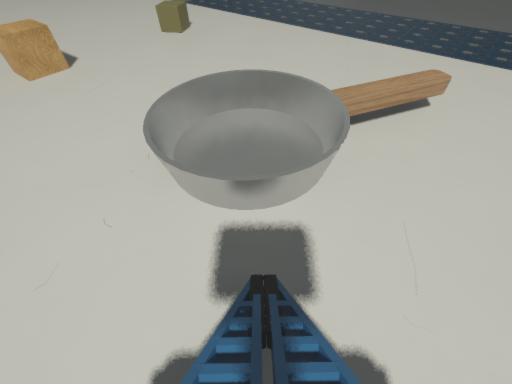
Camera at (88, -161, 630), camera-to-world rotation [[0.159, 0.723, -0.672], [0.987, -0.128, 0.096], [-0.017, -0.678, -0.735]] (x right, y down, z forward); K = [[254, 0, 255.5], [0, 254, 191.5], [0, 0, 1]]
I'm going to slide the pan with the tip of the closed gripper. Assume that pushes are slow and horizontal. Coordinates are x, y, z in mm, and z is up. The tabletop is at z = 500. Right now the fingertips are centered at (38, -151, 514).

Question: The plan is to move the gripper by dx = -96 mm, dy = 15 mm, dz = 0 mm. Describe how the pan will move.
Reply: It slides along with almost no turn.

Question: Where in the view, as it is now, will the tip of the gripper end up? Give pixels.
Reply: (259, 152)

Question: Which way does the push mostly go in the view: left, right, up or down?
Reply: up

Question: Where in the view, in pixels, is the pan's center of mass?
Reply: (259, 135)

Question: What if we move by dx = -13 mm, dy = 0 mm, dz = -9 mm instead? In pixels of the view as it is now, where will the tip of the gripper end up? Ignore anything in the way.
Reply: (259, 265)

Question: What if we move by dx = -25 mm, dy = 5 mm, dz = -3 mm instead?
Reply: (264, 238)
